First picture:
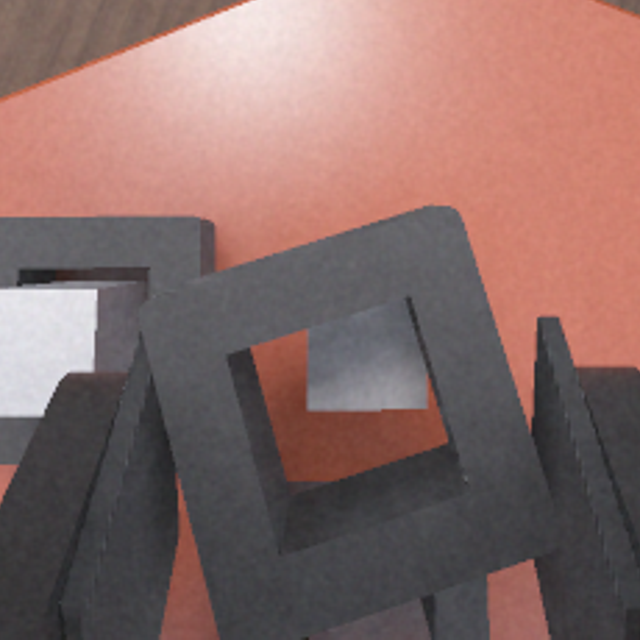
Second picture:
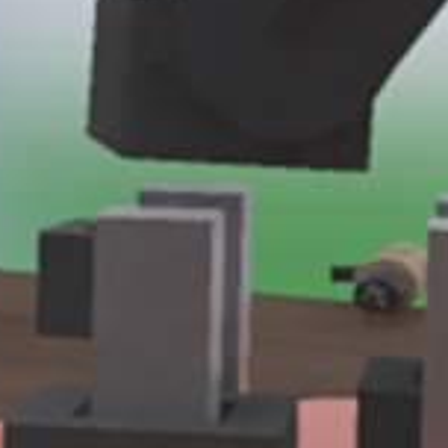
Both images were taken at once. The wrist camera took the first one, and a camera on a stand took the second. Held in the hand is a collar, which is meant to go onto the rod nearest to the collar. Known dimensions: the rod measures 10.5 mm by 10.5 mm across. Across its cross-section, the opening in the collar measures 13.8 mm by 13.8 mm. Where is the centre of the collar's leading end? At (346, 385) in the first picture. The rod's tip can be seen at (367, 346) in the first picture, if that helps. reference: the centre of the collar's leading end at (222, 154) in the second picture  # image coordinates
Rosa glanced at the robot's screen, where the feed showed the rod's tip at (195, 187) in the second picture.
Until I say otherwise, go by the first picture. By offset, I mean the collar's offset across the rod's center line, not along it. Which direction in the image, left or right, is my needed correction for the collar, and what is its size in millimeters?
Right, 1.9 mm
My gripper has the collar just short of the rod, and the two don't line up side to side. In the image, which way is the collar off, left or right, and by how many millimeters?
Left, 1.9 mm
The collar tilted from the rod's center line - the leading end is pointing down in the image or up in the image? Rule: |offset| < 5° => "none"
none
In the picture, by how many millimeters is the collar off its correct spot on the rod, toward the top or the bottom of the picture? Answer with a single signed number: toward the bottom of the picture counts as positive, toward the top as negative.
+2.8 mm
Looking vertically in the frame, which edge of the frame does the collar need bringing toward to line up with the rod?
The top edge
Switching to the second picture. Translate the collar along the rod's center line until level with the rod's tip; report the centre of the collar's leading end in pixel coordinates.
(221, 190)
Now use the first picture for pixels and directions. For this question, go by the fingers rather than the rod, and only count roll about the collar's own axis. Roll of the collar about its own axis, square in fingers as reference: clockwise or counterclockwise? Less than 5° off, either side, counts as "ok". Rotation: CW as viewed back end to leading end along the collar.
counterclockwise
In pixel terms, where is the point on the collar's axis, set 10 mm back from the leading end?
(346, 407)
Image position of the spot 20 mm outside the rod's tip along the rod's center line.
(375, 370)
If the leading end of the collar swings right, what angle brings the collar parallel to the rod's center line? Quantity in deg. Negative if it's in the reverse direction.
-1
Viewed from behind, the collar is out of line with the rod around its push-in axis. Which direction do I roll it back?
Clockwise
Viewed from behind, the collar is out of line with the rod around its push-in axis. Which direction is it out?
Counterclockwise
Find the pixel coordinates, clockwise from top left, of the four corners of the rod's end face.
(308, 285), (424, 284), (427, 408), (308, 410)
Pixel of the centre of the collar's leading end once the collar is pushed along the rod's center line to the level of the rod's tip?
(345, 380)
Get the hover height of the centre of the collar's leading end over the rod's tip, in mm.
3.6
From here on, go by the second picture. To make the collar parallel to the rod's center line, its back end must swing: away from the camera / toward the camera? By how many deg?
1° away
